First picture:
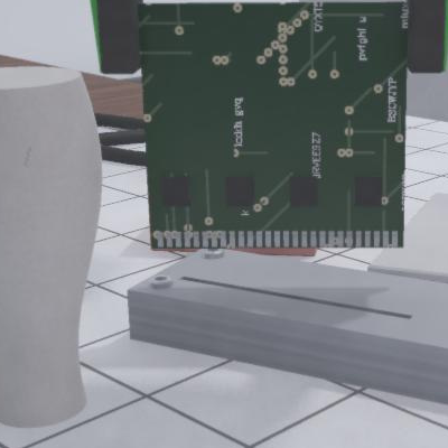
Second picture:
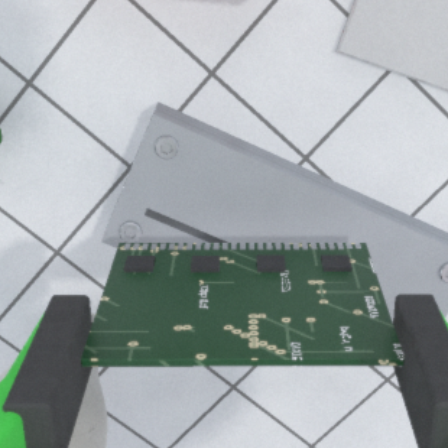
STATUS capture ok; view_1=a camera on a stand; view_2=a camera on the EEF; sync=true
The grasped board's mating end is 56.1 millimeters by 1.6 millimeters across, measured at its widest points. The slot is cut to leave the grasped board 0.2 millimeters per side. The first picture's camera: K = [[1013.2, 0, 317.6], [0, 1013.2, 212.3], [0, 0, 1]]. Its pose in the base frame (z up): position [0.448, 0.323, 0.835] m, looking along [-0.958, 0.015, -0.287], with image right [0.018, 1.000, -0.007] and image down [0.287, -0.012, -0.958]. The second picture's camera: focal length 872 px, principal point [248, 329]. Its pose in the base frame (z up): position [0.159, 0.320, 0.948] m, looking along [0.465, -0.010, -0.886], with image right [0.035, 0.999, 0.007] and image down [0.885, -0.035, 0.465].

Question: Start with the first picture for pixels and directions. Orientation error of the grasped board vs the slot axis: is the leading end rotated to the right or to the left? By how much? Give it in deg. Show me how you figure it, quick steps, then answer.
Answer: Leading end at [277, 247]
50 mm back along its center line: [273, 20]
If it were straight, that would be at [273, 20]
The difference has a component of 0.0 px to the right
At about 4.79 px/mm, that's 0.0 / 4.79 = 0.0 mm
Its rear end leans asin(0.0 / 50) = 0° that way
=> 0°
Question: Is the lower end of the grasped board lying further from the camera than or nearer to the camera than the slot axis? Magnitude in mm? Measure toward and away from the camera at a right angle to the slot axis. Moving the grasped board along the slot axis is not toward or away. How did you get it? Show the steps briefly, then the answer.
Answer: The first picture: leading end at [277, 247], slot at [289, 296]
The second picture: leading end at [242, 245], slot at [254, 257]
Let g be the gap along the axis, d the offset away from the first picture's camera, and s the offset to the right in the first picture
s ≈ -2.6 mm
In the first picture it looks 11.0 mm out along the axis: 0.93 g + 0.37 d = 11.0
In the second picture it looks -2.9 mm out along the axis: 0.39 g - 0.92 d - 0.02 s = -2.9
Solving: g = 9.0 mm, d = 7.0 mm
=> Further, 7.0 mm
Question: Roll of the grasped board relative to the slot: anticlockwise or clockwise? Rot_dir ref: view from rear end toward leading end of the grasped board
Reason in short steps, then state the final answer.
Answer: Across its leading end, its midline runs from [155, 247] to [399, 247]
Matched to the slot, that would run from [174, 231] to [391, 264]
So it's rolled about 25° anticlockwise
=> Anticlockwise
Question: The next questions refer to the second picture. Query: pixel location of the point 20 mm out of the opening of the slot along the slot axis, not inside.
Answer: [256, 293]
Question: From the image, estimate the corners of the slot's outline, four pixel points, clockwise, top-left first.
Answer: [148, 208], [358, 297], [355, 304], [145, 216]
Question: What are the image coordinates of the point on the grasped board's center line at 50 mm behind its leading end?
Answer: [242, 352]
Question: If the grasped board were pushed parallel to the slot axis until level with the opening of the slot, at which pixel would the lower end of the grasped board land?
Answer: [242, 231]
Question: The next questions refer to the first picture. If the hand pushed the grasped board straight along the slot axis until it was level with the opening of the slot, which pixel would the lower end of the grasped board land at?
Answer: [278, 285]
